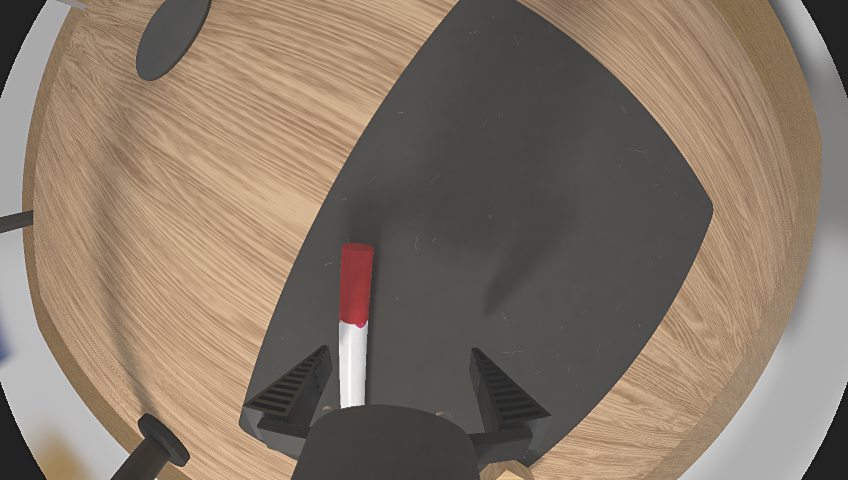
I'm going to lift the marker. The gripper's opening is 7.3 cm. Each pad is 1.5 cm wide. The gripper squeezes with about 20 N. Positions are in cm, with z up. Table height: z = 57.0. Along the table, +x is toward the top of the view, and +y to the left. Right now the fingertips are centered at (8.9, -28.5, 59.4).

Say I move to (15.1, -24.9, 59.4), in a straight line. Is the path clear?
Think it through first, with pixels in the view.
Path of the gripper's tip: (399, 361) to (317, 241)
Height above the table: 2.4 cm to 2.4 cm
Nothing is in the way.
Answer: Yes.

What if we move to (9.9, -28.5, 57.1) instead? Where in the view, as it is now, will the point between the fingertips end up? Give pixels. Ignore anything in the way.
(401, 323)

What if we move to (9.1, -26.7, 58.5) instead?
(367, 346)
